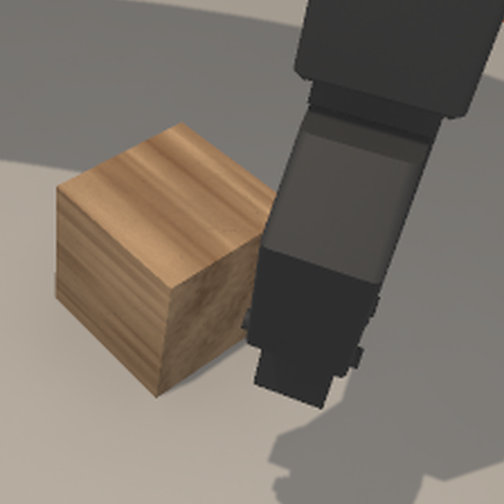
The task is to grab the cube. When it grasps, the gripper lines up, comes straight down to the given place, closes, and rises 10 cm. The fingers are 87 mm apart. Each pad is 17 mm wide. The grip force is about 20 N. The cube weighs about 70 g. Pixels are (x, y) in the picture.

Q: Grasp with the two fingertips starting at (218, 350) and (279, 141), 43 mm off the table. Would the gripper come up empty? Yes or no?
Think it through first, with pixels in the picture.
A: Way in: clear.
The fingers overlap it by 6 mm from their tips.
They meet a corner or a slope.
That's too steep for friction to hold.
Answer: Yes
